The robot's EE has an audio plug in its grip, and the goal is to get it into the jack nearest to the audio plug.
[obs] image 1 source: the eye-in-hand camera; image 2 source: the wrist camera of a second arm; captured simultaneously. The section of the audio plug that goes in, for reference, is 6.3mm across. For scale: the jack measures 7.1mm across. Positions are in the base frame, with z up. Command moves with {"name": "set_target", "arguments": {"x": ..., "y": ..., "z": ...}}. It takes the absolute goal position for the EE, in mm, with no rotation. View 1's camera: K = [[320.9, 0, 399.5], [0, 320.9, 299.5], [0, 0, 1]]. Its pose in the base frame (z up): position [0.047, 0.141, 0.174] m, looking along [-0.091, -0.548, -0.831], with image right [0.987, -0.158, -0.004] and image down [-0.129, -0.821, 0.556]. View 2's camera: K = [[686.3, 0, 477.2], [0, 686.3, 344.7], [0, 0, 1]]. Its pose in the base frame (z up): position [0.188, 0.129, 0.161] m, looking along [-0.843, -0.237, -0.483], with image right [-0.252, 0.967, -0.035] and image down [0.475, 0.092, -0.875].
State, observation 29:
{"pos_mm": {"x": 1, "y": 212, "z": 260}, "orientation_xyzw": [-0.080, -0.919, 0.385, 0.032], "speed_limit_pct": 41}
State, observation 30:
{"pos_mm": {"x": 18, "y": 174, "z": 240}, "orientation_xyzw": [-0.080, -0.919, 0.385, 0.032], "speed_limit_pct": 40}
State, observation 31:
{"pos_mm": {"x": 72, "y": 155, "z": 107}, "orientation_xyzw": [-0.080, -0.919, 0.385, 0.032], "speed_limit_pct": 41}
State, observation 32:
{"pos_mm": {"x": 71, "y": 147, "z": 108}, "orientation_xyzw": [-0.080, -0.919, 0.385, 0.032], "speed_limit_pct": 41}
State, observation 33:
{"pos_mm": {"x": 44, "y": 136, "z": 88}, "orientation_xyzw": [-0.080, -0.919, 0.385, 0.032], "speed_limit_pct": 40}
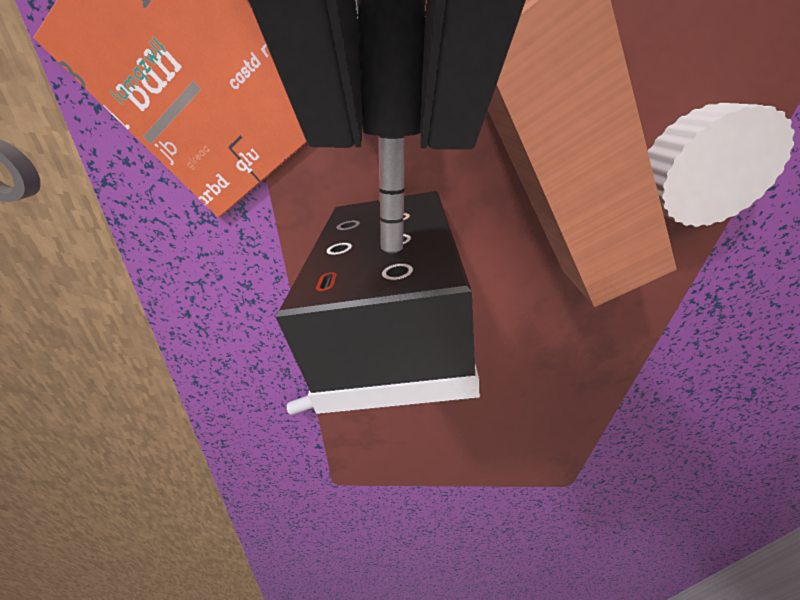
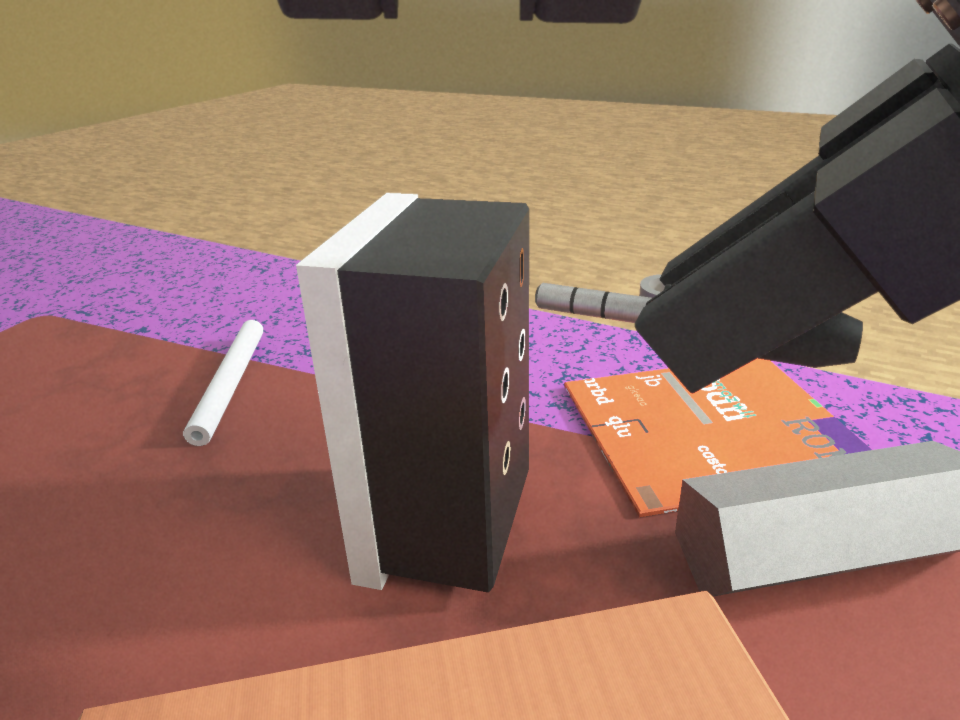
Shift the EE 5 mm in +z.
{"name": "set_target", "arguments": {"x": 44, "y": 136, "z": 93}}

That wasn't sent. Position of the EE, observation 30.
{"x": 18, "y": 174, "z": 240}

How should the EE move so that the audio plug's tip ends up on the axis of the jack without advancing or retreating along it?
{"name": "set_target", "arguments": {"x": 44, "y": 136, "z": 85}}
